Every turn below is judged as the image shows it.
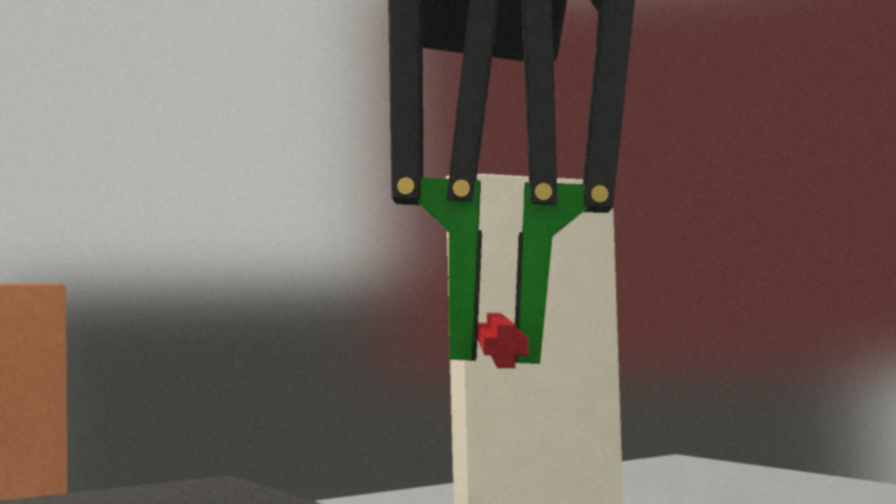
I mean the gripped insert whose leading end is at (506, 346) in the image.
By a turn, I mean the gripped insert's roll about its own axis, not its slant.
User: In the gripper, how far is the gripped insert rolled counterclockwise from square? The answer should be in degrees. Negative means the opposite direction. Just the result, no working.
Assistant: 2
